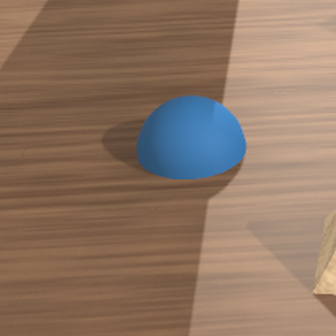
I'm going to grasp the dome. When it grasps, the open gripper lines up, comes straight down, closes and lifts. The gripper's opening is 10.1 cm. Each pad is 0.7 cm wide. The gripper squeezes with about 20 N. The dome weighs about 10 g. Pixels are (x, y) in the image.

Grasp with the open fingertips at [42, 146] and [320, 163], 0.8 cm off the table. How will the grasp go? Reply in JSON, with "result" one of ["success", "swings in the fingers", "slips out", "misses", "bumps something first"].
{"result": "slips out"}
